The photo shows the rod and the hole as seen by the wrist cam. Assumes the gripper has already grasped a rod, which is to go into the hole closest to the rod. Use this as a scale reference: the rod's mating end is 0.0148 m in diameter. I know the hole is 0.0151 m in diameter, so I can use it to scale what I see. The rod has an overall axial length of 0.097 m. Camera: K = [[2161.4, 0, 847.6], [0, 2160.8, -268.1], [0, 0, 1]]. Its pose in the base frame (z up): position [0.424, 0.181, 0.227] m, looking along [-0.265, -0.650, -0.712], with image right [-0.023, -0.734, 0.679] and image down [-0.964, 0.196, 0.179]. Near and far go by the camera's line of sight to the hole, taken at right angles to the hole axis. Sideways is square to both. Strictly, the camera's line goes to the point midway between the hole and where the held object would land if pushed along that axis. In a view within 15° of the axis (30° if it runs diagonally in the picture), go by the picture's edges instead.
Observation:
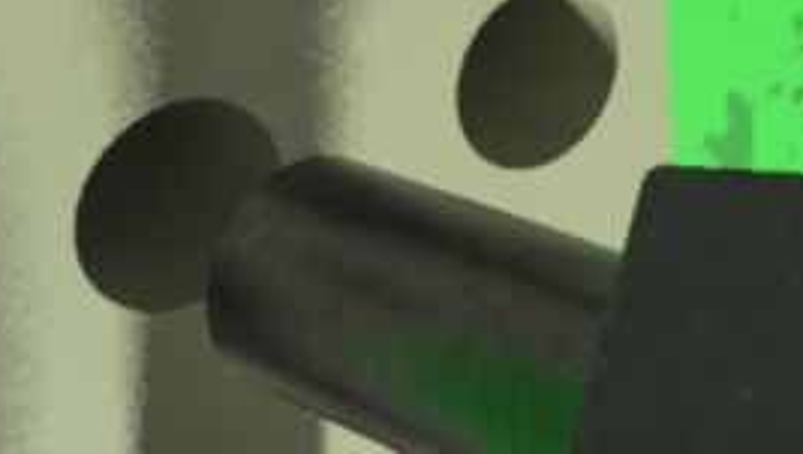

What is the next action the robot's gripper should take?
Tilt the rod's back end 9 deg down in the image and 4 deg toward the camera, pivoting on its tip. Move the rod 1.0 mm down in the image and 1.0 mm away from the camera. Then slide it straight in.
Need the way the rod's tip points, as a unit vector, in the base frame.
[-0.05, 0.16, -0.99]
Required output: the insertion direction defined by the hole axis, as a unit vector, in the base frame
[0.00, 0.00, -1.00]
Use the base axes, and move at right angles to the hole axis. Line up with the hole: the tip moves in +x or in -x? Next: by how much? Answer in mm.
1.4 mm -x
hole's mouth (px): (181, 205)
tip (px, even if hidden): (292, 265)
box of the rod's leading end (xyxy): [211, 171, 367, 360]
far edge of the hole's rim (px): (253, 257)
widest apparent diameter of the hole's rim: 236 px
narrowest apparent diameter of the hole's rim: 183 px
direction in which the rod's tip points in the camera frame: [-0.78, -0.10, 0.61]
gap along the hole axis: 15.2 mm
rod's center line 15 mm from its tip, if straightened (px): (420, 357)
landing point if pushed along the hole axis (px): (180, 186)
